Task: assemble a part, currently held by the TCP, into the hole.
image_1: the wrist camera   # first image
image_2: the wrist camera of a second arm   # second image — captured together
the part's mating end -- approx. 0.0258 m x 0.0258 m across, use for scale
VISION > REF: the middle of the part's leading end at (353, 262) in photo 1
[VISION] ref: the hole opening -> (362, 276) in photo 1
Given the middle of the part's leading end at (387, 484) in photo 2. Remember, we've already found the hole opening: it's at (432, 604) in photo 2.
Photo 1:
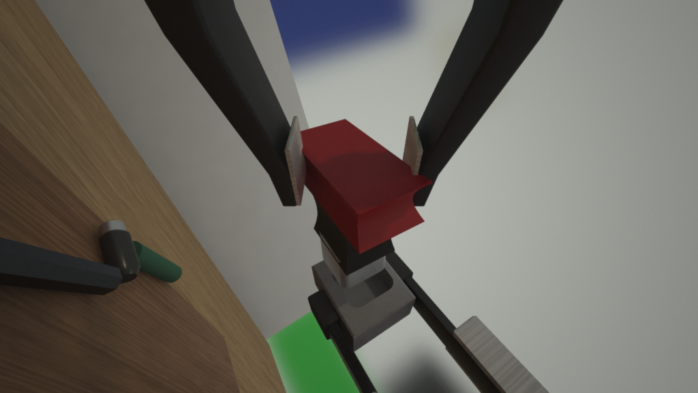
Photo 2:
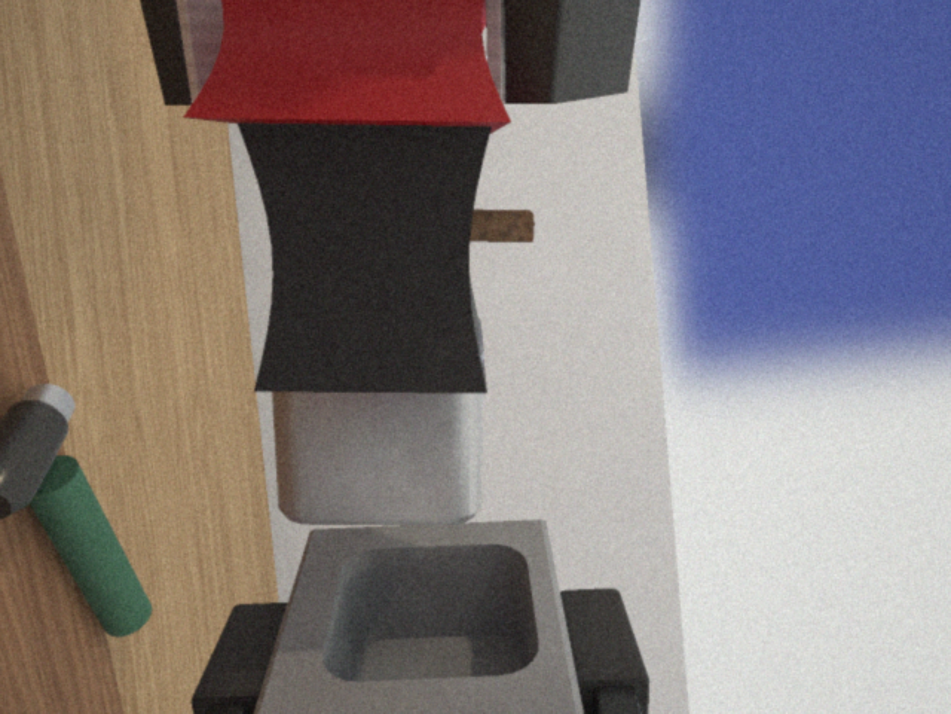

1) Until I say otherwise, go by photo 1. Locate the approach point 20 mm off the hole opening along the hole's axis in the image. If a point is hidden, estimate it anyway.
(362, 259)
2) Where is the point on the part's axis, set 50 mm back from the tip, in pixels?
(351, 188)
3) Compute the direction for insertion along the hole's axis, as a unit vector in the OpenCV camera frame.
[0.00, 0.68, 0.74]
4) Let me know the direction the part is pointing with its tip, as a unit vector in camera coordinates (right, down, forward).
[0.01, 0.76, 0.65]
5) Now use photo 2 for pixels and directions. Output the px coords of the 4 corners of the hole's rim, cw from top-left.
(345, 550), (524, 542), (543, 673), (315, 683)
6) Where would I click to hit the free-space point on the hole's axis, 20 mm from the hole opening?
(424, 484)
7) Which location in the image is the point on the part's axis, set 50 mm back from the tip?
(380, 106)
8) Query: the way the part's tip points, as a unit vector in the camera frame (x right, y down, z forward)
[-0.01, 0.97, 0.25]
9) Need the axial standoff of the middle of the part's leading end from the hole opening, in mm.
19.7 mm
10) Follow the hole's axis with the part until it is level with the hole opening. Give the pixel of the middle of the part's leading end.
(397, 601)
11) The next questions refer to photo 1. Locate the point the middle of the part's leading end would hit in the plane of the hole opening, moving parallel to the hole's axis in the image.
(353, 279)
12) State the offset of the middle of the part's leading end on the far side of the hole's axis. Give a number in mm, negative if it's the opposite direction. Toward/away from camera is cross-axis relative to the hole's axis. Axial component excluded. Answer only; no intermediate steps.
-2.0
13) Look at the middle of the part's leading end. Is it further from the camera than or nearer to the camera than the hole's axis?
Nearer
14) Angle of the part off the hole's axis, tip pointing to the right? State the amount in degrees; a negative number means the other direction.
1.0
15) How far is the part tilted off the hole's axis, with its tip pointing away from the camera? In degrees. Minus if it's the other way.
-6.6
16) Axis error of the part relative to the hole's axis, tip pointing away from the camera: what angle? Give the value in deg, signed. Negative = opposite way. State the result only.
-6.6
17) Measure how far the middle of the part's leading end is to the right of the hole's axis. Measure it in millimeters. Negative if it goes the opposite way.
-5.0
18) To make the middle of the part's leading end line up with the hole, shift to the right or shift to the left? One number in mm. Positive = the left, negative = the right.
-5.0
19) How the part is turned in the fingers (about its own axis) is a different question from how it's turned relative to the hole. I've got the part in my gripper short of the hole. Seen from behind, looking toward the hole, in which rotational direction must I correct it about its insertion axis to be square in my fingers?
Clockwise
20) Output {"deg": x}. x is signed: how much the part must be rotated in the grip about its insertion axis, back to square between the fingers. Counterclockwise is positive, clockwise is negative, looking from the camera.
{"deg": -31.4}
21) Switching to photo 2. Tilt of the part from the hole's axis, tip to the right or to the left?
Left
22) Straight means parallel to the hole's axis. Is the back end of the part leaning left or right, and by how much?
Right, 3.4°
